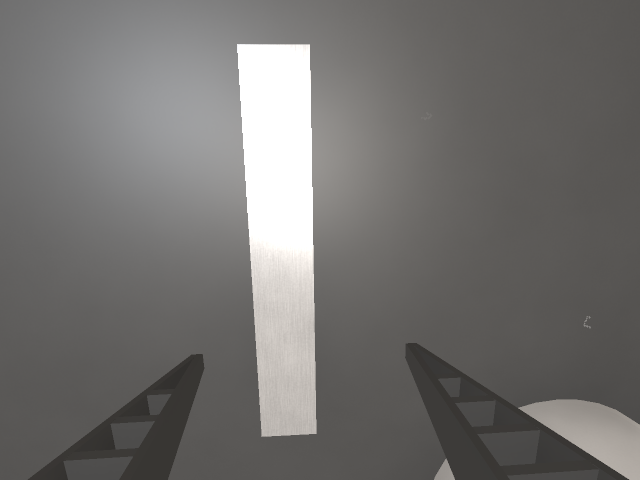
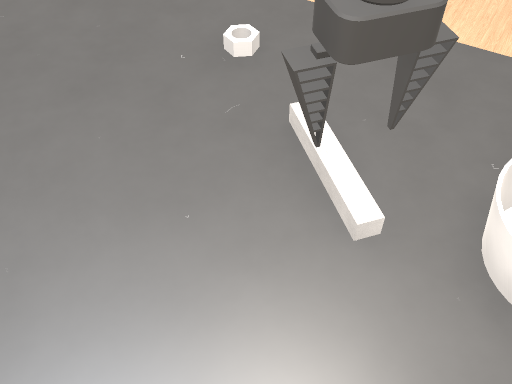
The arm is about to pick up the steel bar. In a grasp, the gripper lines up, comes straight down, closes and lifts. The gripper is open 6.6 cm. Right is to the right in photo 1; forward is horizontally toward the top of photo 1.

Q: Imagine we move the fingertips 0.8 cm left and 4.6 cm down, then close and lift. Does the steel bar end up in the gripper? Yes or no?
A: Yes
